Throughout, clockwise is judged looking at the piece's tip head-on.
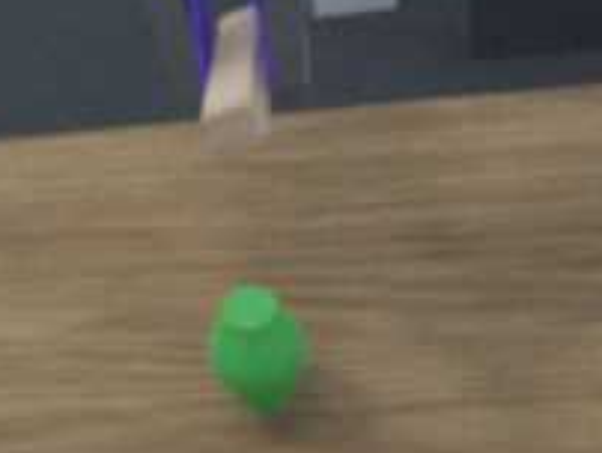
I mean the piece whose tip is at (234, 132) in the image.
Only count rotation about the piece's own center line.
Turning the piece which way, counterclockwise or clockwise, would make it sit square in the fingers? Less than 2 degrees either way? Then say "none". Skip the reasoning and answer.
clockwise
